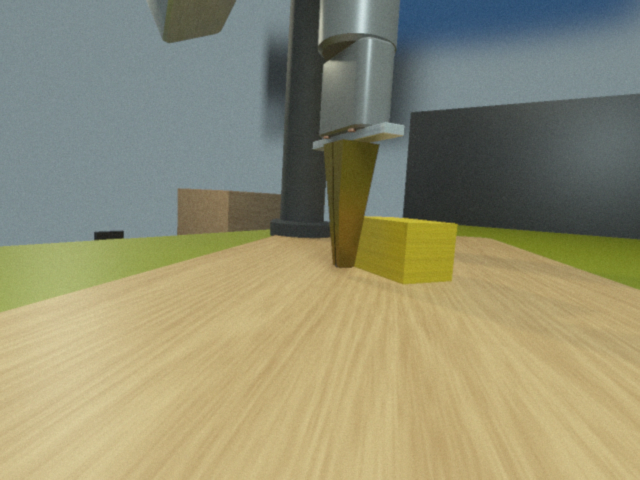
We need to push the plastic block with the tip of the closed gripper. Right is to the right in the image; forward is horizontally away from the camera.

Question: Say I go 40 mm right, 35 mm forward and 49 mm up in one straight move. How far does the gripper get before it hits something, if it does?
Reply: About 24 mm
